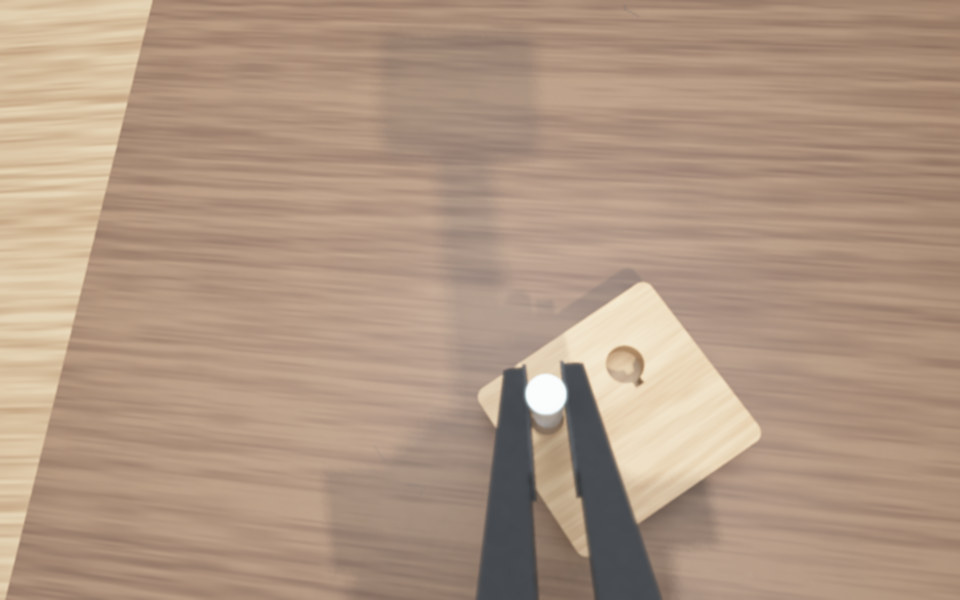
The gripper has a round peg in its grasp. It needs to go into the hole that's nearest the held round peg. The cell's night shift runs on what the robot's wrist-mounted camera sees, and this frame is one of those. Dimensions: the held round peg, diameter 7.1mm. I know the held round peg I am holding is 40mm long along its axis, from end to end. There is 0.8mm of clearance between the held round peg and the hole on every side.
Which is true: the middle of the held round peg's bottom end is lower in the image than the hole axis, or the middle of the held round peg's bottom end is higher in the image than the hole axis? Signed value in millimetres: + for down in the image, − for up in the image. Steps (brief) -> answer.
Tip at (547, 412), hole at (546, 417)
Gap along the axis ≈ 7.0 mm
Pushed straight in, it lands at (548, 415)
Its miss has a component of 2.1 px up in the image
Scale that way ≈ 4.05 px/mm
Offset = 2.1 / 4.05 = 0.5 mm
Answer: -0.5
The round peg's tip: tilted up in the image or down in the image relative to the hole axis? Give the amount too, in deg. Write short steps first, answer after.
Tip at (547, 412)
30 mm back along its center line: (546, 399)
If it were straight, that would be at (546, 399)
The difference has a component of 0.3 px down in the image
At about 5.04 px/mm, that's 0.3 / 5.04 = 0.1 mm
Its tail end leans asin(0.1 / 30) = 0° that way
Answer: 0 deg
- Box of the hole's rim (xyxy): [529, 400, 564, 435]
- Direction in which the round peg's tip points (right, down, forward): [0.10, 0.24, 0.97]
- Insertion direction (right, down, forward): [0.10, 0.24, 0.97]
